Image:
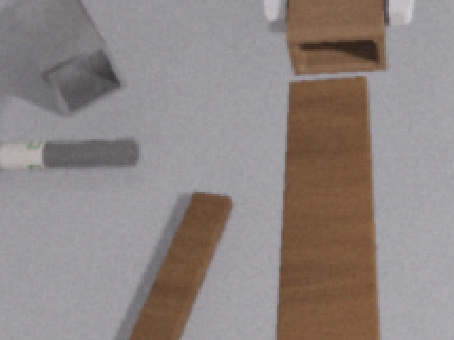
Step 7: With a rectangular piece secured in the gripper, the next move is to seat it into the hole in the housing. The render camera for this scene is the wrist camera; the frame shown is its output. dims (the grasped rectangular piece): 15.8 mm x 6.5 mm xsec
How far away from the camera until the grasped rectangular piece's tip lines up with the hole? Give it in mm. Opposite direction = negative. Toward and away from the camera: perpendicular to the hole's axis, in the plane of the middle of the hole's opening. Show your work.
Tip at (329, 90), hole at (337, 55)
Gap along the axis ≈ 11.3 mm
Pushed straight in, it lands at (331, 49)
Its miss has a component of 6.0 px towards the camera
Scale that way ≈ 3.2 px/mm
Offset = 6.0 / 3.2 = 1.9 mm
Final answer: 1.9
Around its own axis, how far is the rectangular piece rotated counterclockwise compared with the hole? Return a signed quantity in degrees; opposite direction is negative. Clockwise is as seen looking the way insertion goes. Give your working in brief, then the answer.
Across its tip, its midline runs from (291, 93) to (368, 86)
Matched to the hole, that would run from (291, 93) to (368, 86)
So it's rolled about 0°
Final answer: 0
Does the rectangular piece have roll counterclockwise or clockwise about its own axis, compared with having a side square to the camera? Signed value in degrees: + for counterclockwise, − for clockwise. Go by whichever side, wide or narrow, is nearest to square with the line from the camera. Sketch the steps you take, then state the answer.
Across its tip, its midline runs from (291, 93) to (368, 86)
Square to the camera, that would run from (290, 89) to (368, 90)
So it's rolled about 7° counterclockwise
Final answer: 7
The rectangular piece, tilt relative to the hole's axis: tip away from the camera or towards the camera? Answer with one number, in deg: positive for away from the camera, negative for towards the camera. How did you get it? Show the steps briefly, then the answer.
If it were straight, the rectangular piece would be seen about 50° from end-on
It's seen about 45° from end-on
Its tail end leans 50 - 45 = 5° towards the camera, so its tip points away from the camera
Final answer: 5
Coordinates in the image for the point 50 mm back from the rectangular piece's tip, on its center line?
(328, 314)
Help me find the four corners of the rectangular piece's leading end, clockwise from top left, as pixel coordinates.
(288, 81), (367, 75), (369, 98), (293, 104)
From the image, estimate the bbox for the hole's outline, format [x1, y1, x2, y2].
[297, 41, 377, 69]
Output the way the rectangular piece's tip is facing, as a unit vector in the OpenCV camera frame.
[0.00, -0.67, 0.74]
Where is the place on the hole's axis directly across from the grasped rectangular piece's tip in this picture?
(336, 96)
